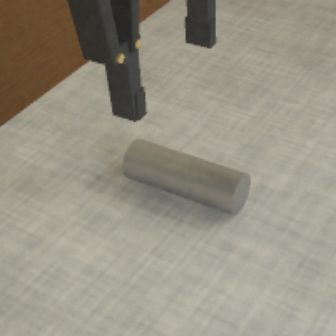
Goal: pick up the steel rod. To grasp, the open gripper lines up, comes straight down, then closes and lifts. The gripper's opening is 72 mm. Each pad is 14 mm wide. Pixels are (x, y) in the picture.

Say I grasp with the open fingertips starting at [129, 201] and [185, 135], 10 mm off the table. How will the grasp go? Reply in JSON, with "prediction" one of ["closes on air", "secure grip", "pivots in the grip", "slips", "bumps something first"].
{"prediction": "secure grip"}
